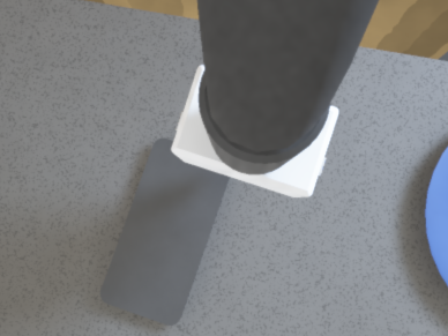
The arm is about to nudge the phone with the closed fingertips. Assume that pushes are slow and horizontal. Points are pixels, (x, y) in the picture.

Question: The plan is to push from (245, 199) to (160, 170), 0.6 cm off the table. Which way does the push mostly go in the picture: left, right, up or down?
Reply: left

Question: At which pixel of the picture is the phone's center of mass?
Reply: (167, 230)

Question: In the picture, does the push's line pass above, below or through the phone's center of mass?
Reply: Above it

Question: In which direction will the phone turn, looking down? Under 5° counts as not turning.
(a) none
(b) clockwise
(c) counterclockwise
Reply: c
